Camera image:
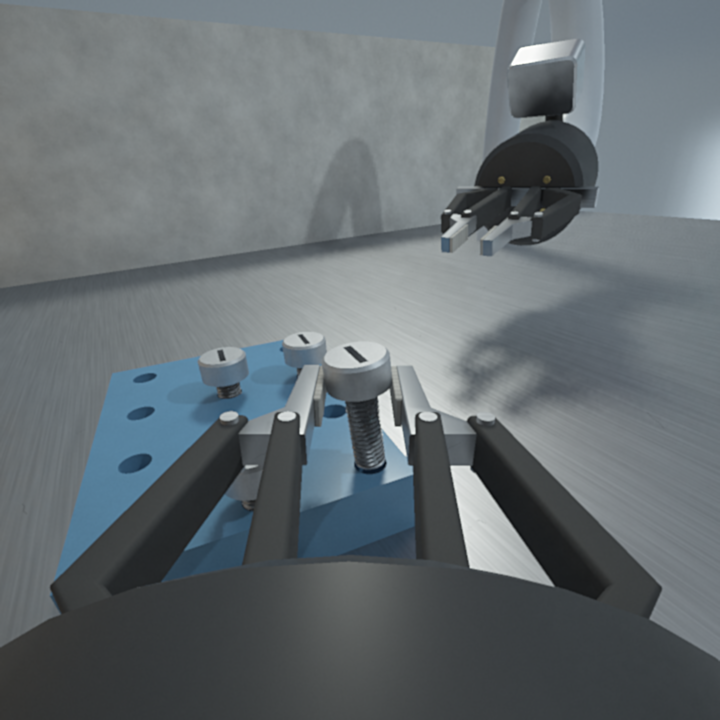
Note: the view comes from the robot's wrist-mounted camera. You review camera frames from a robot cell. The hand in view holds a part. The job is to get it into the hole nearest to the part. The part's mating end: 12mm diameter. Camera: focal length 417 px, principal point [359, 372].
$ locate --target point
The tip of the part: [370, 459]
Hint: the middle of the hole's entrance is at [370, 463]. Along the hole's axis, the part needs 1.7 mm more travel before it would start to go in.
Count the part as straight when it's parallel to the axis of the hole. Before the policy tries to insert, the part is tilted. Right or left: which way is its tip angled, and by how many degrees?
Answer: Right, 4 degrees
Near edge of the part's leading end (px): [370, 469]
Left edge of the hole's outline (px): [353, 464]
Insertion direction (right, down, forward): [0.06, 0.89, 0.45]
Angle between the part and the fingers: 88 deg
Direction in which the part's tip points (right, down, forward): [0.12, 0.89, 0.45]
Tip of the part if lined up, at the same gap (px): [370, 459]
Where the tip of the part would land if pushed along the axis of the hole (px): [370, 463]
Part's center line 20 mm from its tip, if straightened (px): [367, 414]
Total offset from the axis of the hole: 0.0 mm
